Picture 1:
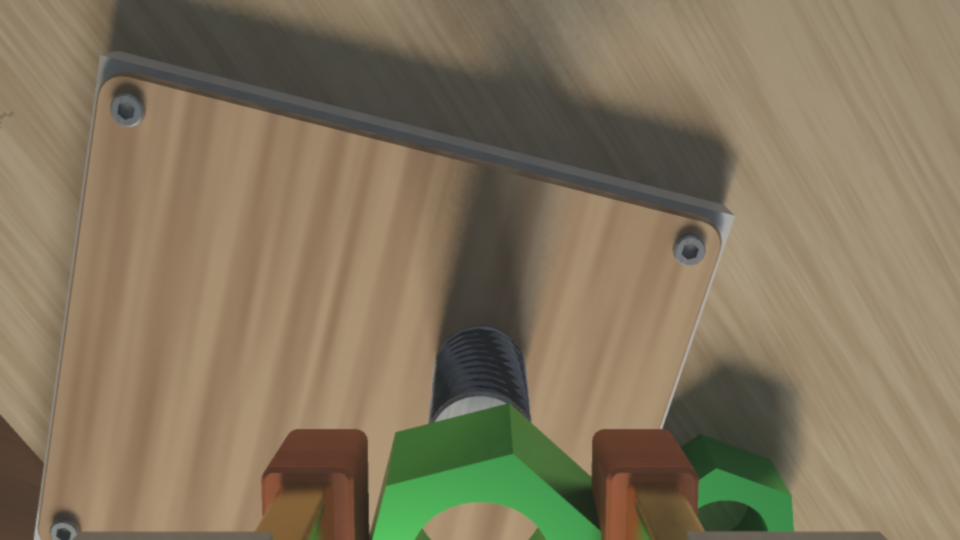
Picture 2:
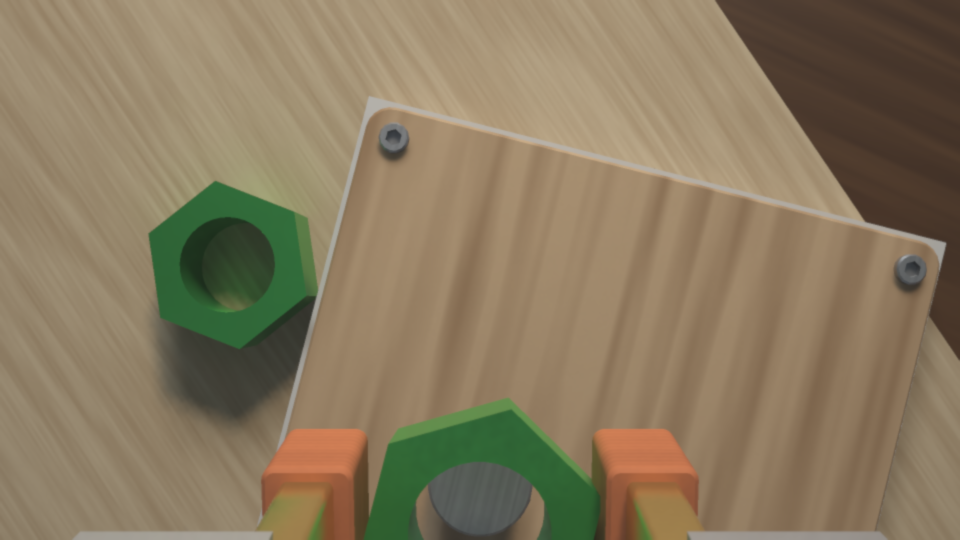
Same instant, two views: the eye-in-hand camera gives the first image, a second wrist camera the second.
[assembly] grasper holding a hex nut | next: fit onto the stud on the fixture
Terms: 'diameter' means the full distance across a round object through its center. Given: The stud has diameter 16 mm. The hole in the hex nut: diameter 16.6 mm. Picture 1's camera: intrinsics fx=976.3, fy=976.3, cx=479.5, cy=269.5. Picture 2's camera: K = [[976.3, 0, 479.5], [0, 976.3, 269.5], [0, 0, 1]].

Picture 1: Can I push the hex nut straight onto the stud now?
Yes. It's lined up and straight, so guide it straight on.
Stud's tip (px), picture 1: [479, 442]
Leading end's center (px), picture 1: [479, 503]
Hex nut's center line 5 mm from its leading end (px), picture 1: [479, 524]
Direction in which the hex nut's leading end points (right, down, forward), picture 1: [0.00, -0.30, 0.95]
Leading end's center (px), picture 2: [480, 508]
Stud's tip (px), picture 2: [480, 484]
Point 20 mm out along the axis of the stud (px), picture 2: [480, 515]
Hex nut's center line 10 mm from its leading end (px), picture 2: [479, 526]
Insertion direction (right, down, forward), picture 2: [0.00, 0.03, 1.00]
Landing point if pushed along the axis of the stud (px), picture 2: [480, 483]
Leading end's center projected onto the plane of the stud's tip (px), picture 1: [479, 442]
